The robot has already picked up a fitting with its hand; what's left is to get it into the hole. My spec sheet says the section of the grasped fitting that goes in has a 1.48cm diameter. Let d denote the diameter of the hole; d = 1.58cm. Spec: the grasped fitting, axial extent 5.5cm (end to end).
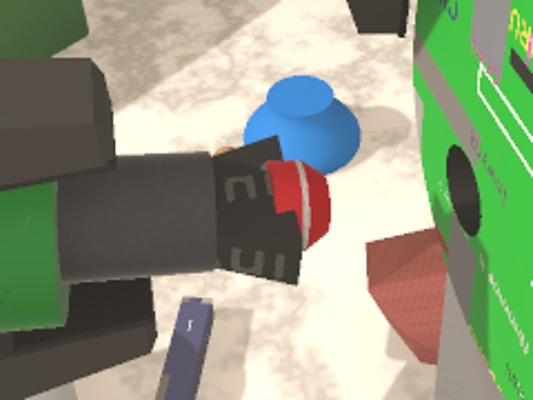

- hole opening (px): (462, 190)
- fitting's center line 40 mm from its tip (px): (68, 219)
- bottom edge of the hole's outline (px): (472, 236)
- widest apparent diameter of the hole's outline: 94 px
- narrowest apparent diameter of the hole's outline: 29 px
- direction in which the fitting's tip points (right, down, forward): [0.97, -0.03, 0.25]
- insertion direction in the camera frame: [0.97, -0.17, 0.20]
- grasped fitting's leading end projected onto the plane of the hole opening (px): (459, 177)
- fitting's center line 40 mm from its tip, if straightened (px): (73, 253)
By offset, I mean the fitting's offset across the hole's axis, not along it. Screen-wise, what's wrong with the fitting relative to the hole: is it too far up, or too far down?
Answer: It's too far up on the screen.
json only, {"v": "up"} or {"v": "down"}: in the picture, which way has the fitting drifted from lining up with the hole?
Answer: {"v": "up"}
